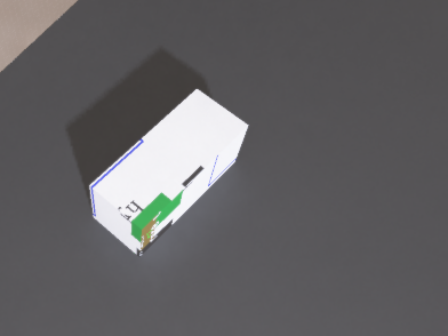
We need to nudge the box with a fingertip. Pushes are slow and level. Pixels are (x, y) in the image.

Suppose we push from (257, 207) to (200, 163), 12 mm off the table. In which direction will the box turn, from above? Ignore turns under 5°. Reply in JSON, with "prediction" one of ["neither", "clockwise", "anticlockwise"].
{"prediction": "anticlockwise"}
